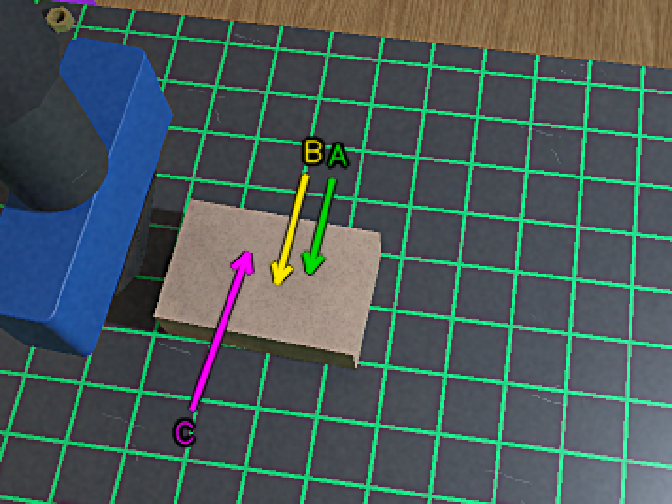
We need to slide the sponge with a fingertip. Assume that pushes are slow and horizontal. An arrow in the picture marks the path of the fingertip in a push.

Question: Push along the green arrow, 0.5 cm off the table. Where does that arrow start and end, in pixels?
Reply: From [332, 180] to [309, 270]

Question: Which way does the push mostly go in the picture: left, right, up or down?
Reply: down

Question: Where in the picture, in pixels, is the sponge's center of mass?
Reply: [272, 284]

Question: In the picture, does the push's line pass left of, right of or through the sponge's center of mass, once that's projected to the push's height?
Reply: Right of it

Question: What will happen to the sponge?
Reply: It slides, and turns clockwise by about 10° (seen from above).
